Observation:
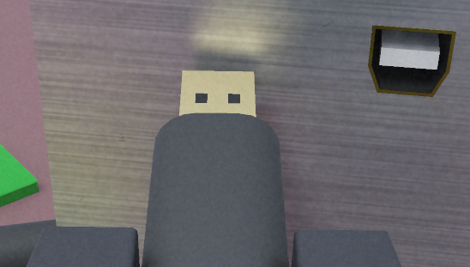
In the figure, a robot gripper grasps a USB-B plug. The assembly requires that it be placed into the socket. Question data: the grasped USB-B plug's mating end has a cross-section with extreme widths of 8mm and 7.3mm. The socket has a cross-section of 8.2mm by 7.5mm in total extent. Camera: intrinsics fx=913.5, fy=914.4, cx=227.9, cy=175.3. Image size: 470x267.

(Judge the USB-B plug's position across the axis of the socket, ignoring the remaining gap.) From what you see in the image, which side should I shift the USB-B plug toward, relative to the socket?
The right

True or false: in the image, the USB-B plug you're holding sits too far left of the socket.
True

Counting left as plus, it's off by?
20.7 mm

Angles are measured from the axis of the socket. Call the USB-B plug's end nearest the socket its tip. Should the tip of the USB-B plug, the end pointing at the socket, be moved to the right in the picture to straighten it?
Yes

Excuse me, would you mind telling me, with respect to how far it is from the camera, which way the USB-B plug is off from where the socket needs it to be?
Too far from the camera

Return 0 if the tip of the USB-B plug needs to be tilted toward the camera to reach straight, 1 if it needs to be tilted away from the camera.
1
